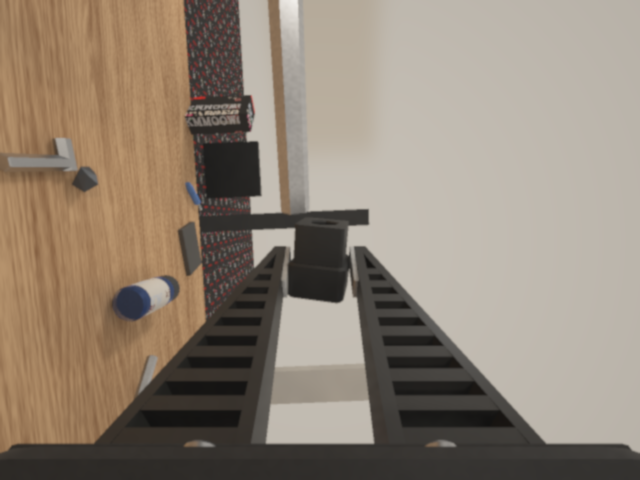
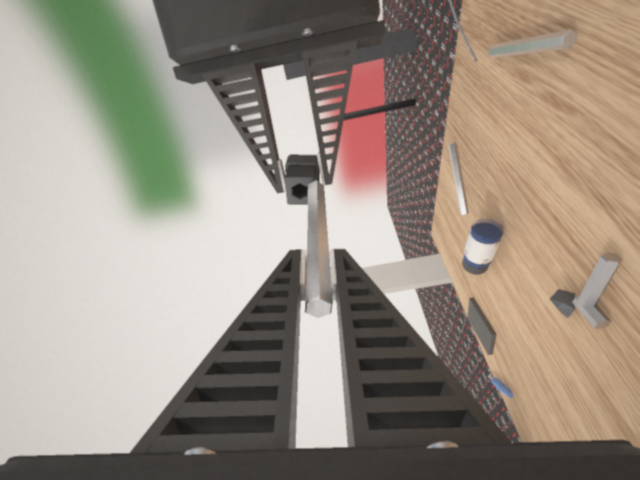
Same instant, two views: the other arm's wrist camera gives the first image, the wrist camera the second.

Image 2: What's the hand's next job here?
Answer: Swing the grasped part's rear end 3° left and 8° to the far side, pivoting on its leading end. Twist it 5° counterclockwise, as seen from its rear end. Shift the grasped part 0.81 cm left and 0.55 cm to the far side. Then slide it straight in.
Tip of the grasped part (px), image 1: (295, 212)
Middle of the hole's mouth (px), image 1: (323, 222)
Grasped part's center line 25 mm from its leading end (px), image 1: (291, 130)
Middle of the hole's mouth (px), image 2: (300, 191)
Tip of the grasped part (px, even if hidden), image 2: (316, 188)
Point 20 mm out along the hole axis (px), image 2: (296, 214)
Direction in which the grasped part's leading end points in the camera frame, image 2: [-0.02, -0.56, 0.83]
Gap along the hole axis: 0.32 cm
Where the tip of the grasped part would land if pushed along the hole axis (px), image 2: (316, 185)
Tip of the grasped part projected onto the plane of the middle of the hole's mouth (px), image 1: (295, 221)
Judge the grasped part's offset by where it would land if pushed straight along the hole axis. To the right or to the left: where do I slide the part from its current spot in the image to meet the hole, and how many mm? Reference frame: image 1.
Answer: To the right, 9.4 mm
